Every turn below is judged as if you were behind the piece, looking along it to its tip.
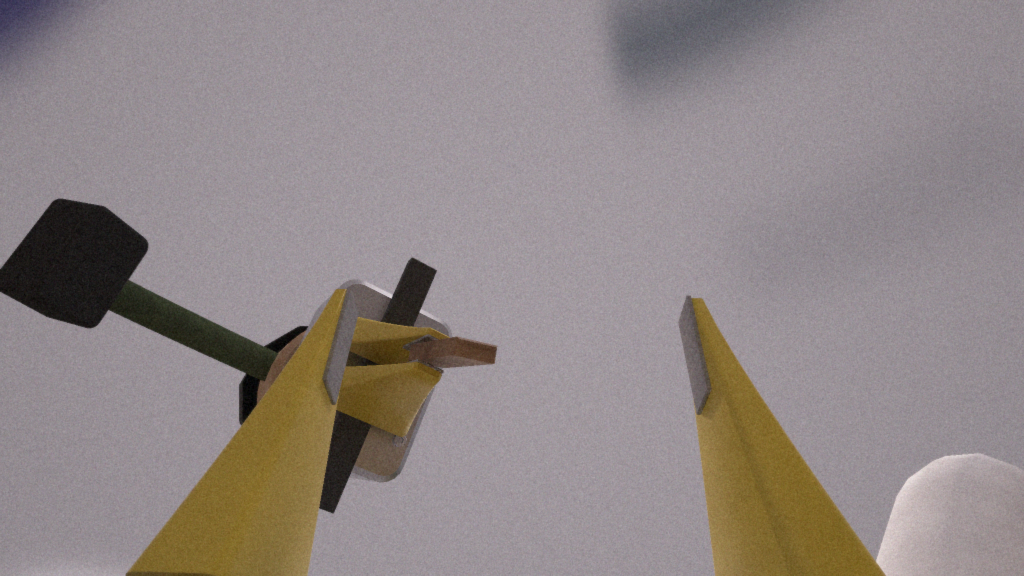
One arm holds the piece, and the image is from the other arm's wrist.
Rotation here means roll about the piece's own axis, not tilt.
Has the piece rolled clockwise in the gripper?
Yes
